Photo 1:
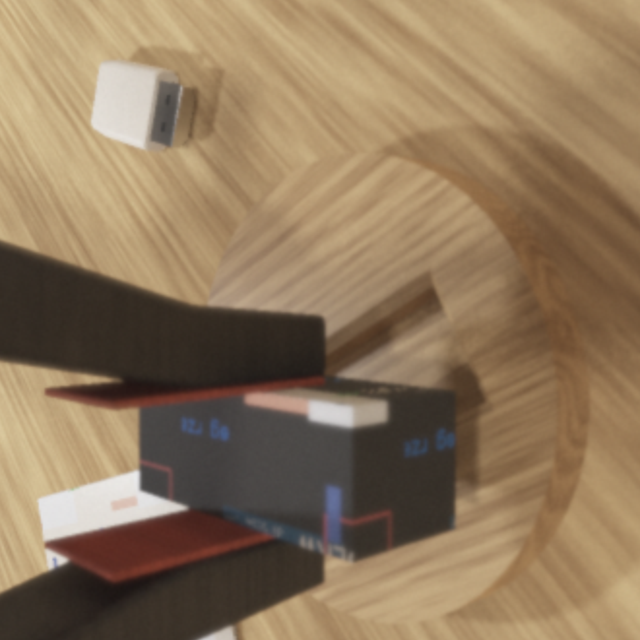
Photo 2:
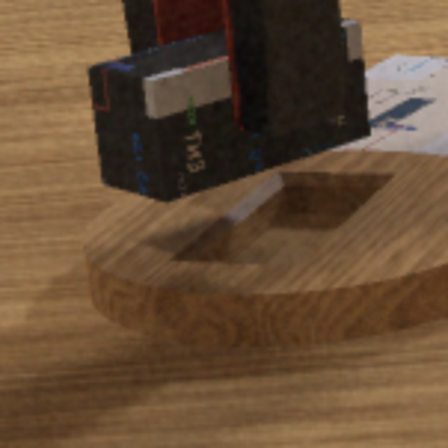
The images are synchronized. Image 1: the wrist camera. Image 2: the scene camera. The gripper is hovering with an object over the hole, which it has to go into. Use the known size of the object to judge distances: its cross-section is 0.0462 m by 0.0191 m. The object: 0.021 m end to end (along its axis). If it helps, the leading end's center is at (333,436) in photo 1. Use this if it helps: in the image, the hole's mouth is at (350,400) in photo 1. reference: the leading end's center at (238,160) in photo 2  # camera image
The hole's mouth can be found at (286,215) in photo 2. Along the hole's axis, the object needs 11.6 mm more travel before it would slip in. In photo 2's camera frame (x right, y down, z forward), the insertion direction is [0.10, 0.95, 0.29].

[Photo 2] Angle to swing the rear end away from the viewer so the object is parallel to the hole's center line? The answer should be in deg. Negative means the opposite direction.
0
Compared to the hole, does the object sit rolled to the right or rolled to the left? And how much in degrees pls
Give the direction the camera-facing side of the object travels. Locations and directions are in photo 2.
left, 29 deg
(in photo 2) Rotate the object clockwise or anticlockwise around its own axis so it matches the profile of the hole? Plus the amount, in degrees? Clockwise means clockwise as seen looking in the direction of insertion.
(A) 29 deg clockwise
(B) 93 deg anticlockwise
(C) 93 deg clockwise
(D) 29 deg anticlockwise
D
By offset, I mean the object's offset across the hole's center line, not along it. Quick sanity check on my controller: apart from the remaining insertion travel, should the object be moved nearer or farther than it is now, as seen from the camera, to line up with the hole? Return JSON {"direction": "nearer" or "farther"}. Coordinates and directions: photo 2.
{"direction": "farther"}
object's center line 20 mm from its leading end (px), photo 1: (237,453)
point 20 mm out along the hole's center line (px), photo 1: (265,413)
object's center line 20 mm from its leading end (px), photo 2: (226,51)
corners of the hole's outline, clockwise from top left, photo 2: (182,257), (284,174), (383,177), (290,261)
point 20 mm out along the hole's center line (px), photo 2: (275,108)
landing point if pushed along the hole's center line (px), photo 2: (245,221)
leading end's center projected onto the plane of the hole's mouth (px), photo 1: (380,427)
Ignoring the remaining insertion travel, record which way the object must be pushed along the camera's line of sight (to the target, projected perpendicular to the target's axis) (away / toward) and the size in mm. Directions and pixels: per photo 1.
Away, 5.5 mm
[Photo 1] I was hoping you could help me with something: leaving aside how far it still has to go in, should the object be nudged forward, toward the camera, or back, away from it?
back
